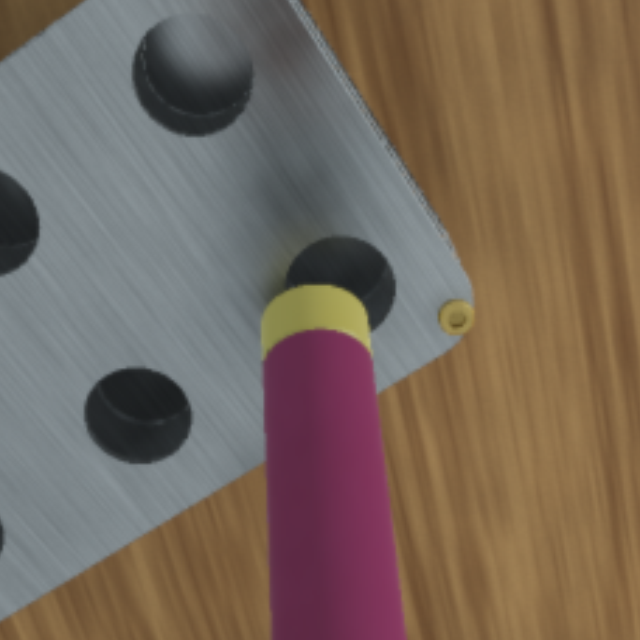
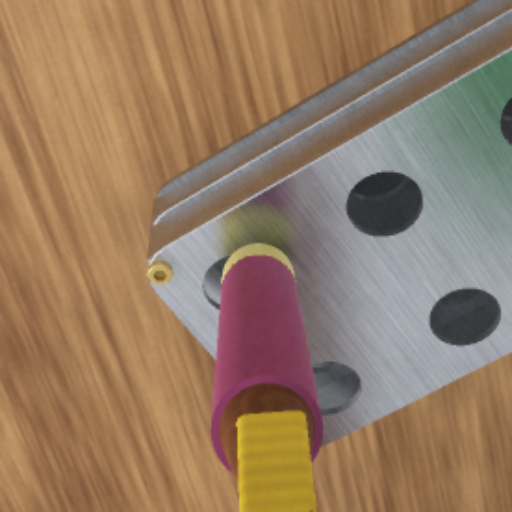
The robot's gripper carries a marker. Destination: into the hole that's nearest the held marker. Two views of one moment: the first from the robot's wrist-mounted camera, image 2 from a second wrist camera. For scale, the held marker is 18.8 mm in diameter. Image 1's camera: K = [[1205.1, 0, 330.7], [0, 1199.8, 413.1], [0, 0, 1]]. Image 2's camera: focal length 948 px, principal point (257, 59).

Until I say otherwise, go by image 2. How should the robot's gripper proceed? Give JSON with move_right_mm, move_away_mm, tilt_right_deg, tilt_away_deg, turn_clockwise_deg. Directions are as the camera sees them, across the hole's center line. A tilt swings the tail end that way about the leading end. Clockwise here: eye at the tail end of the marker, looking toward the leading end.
{"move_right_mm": -4.9, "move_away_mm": 4.5, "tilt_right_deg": 0, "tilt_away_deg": 22, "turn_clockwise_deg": 0}
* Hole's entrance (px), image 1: (340, 289)
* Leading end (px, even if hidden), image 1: (314, 321)
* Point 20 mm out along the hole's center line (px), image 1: (346, 330)
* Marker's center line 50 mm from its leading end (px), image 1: (331, 547)
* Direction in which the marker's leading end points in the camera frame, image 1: [-0.06, -0.73, 0.69]
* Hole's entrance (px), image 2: (240, 284)
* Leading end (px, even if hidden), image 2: (258, 277)
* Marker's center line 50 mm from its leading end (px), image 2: (262, 346)
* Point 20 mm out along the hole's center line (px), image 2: (242, 336)
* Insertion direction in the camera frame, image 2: [-0.04, -0.42, 0.91]
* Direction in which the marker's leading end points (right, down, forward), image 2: [-0.02, -0.06, 1.00]
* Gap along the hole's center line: 3 mm
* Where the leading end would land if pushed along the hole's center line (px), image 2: (257, 270)
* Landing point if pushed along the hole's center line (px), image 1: (313, 314)
